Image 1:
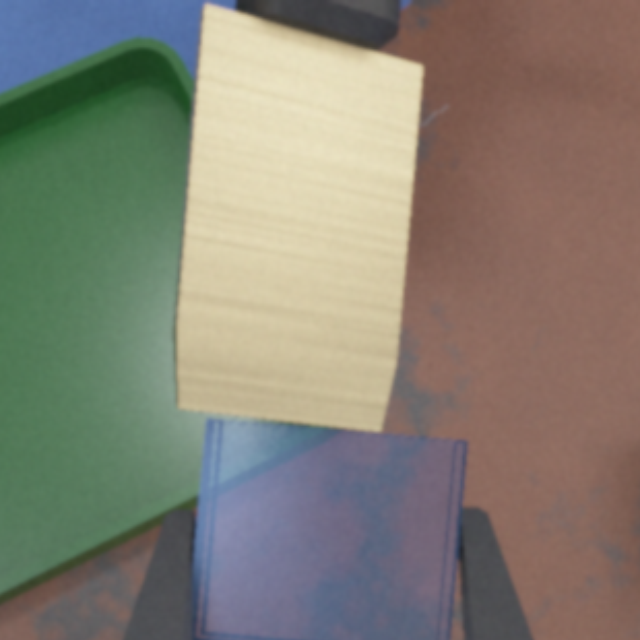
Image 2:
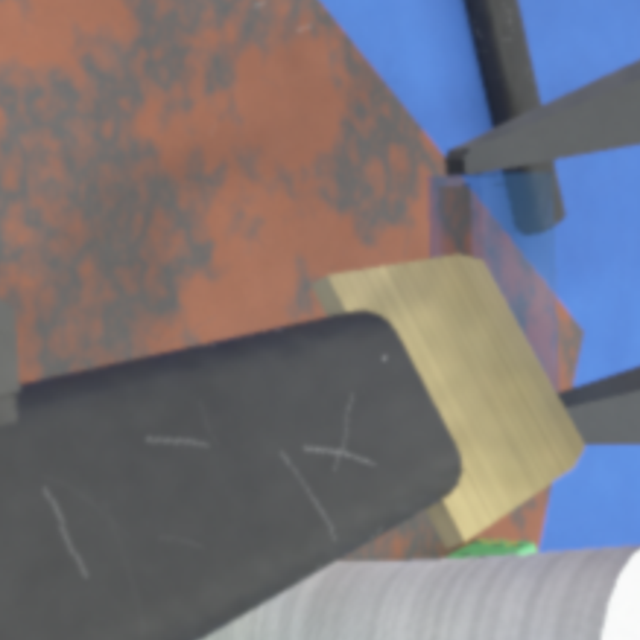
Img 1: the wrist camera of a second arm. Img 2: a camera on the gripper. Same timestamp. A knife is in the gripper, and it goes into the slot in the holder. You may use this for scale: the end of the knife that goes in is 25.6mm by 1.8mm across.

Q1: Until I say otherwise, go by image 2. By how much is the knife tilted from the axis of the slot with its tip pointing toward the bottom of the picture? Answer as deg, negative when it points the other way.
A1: 0
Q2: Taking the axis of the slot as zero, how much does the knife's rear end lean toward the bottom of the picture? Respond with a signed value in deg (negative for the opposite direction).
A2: 0
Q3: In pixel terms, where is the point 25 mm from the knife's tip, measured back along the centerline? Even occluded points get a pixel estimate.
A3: [452, 383]
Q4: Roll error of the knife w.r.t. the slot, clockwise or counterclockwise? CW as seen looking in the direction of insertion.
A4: counterclockwise
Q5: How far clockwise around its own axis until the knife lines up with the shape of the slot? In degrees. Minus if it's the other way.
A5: 27
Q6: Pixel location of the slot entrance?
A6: [458, 302]
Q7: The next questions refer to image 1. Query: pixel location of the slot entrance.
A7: [337, 430]
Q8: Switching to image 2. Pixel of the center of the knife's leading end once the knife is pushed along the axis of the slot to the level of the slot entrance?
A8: [529, 353]
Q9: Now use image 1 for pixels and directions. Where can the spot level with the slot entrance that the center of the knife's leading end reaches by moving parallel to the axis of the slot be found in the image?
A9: [282, 422]
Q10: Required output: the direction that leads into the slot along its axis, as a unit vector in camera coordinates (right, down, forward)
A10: [-0.09, 1.00, 0.01]
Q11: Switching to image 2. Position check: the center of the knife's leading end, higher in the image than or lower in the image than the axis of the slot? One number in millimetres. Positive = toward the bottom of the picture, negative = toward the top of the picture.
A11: 7.9
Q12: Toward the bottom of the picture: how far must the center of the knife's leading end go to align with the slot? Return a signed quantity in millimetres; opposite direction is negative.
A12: -7.9
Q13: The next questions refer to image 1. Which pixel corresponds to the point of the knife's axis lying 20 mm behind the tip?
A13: [298, 238]
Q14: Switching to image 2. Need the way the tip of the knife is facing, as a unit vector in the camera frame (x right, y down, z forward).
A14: [0.62, -0.07, 0.78]
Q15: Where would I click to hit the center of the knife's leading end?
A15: [529, 353]
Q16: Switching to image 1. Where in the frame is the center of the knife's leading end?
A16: [282, 420]
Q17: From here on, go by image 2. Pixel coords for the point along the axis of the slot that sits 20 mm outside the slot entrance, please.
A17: [392, 319]
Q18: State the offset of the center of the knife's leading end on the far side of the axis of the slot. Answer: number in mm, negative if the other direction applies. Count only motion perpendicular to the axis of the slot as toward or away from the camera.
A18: -5.7
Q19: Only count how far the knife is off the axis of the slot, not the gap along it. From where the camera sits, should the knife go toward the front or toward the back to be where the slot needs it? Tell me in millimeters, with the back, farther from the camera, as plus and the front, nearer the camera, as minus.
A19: +5.7 mm
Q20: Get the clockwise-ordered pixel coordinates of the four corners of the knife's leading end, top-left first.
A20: [476, 264], [483, 260], [585, 446], [577, 449]
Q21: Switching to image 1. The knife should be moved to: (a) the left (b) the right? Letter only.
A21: b
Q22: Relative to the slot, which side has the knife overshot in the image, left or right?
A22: Left
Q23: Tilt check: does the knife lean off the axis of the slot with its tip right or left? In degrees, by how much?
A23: 0 deg
